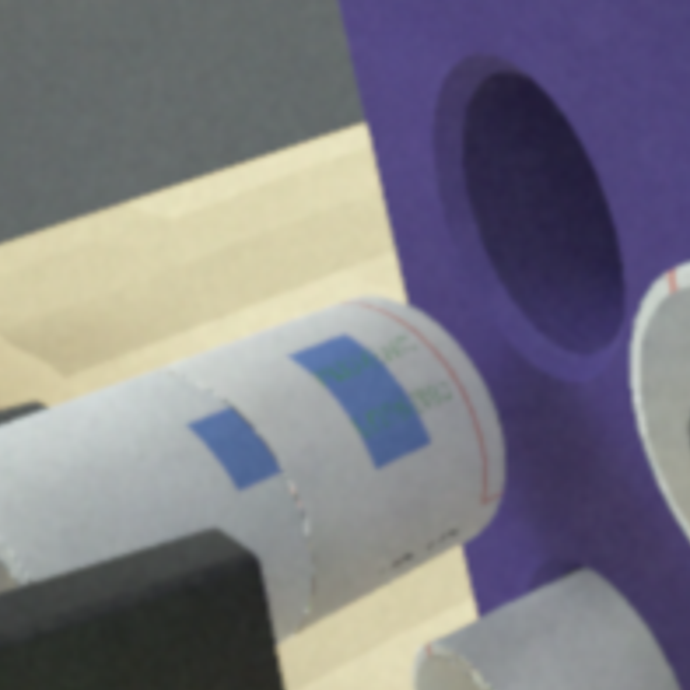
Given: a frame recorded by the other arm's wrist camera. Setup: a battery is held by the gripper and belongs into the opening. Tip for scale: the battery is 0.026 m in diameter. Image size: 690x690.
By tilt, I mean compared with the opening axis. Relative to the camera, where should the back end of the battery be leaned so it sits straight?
Away from the camera

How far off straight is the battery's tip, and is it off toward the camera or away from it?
18°, away from the camera

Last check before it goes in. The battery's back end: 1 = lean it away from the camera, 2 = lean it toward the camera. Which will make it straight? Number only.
1

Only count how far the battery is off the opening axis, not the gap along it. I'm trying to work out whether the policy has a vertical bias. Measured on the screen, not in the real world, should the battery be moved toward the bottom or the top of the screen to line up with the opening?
Top

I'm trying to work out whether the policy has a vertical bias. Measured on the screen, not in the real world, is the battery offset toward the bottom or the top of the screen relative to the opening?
Bottom

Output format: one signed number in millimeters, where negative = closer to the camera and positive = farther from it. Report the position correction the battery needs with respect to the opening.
-16.0

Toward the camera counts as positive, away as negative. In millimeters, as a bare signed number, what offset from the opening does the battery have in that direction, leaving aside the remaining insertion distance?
-16.0

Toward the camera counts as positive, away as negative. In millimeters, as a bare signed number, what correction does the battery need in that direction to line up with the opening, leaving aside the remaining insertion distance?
16.0
